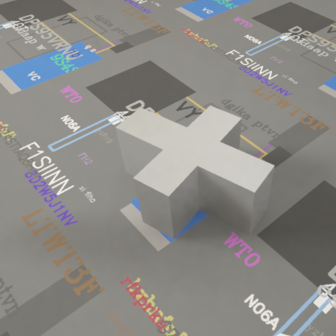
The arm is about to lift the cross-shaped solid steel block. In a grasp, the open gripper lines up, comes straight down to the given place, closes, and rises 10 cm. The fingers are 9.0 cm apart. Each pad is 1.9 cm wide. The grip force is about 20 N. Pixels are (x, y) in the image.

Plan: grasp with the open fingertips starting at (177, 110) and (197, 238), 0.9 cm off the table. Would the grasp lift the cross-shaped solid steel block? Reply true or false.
true
